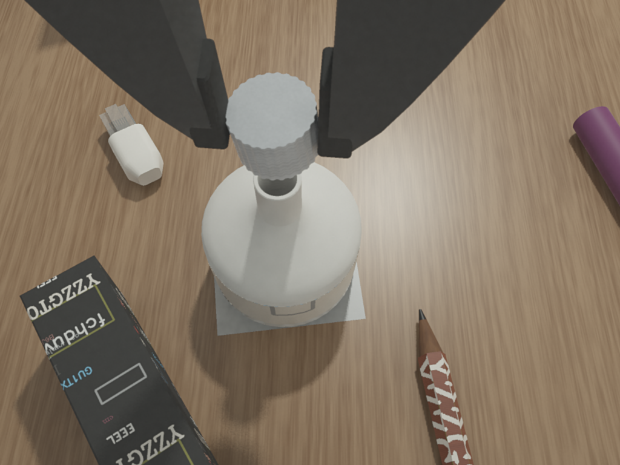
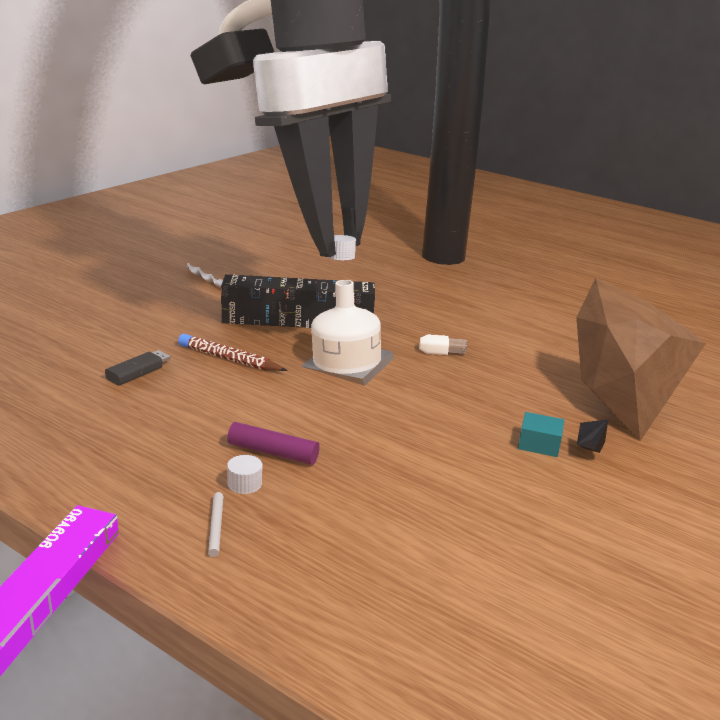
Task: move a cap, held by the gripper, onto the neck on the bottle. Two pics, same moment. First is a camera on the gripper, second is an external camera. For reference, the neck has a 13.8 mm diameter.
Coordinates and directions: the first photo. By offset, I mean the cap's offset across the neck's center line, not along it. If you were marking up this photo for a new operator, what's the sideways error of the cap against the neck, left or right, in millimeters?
Right, 1.2 mm
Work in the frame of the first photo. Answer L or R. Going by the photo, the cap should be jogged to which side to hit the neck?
L
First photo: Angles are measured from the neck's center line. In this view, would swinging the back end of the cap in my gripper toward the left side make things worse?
Yes
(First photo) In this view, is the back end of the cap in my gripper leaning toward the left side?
Yes
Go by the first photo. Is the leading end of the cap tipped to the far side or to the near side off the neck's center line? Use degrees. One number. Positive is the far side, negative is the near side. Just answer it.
-2
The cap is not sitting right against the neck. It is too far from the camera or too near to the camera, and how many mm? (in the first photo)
Too near to the camera, by 1.4 mm.
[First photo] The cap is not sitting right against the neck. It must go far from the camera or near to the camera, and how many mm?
Far from the camera, by 1.4 mm.
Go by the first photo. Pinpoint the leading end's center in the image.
(279,143)
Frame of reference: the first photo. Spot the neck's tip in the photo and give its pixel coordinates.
(277,178)
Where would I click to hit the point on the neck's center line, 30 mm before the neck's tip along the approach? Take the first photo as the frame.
(271,118)
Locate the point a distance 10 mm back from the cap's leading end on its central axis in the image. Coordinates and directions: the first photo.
(273,119)
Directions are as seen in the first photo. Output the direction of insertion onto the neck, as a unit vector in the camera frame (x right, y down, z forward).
[-0.01, 0.39, 0.92]
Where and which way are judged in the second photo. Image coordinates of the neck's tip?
(344,282)
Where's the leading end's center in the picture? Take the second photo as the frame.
(340,256)
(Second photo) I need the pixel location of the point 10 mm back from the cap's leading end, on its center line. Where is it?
(341,243)
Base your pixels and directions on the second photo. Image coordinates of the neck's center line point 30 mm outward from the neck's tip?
(342,244)
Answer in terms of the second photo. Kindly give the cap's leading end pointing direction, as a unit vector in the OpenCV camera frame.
[-0.05, 0.93, 0.36]
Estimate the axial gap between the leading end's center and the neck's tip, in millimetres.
20.9 mm
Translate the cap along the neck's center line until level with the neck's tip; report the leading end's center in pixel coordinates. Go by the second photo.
(341,282)
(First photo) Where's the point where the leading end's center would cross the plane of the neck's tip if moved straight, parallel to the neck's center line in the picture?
(281,182)
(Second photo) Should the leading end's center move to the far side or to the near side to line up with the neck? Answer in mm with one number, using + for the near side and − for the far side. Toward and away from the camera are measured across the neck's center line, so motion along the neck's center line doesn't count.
-0.3
